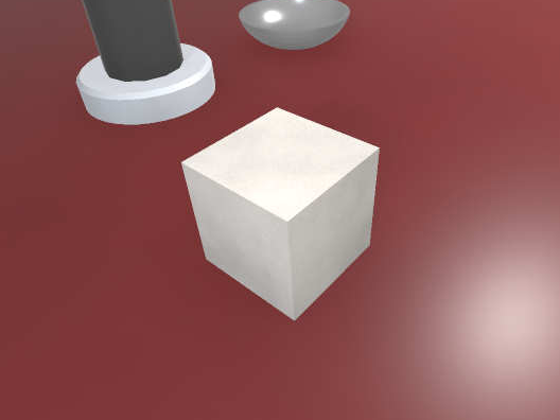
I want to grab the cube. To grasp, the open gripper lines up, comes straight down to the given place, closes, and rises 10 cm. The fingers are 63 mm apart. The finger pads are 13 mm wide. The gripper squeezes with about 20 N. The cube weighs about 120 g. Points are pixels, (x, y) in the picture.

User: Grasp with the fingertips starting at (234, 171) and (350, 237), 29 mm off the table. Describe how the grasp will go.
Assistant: It's held firmly, and lifts cleanly.
